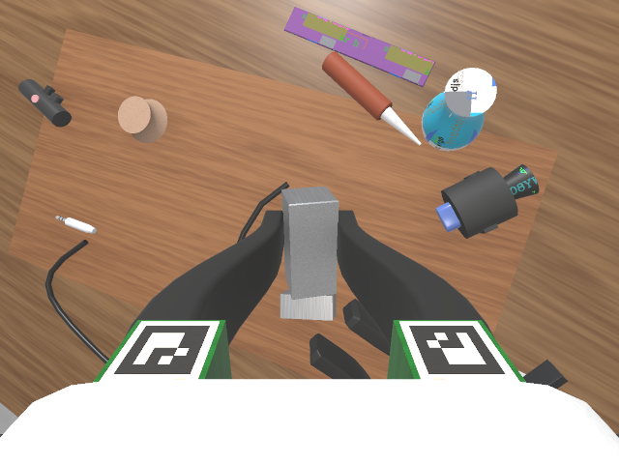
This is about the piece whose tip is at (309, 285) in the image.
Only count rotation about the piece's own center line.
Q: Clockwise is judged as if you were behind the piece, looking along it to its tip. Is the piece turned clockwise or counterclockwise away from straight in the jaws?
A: Counterclockwise

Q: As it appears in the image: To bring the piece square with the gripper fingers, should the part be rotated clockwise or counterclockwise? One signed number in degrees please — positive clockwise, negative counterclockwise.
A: 12
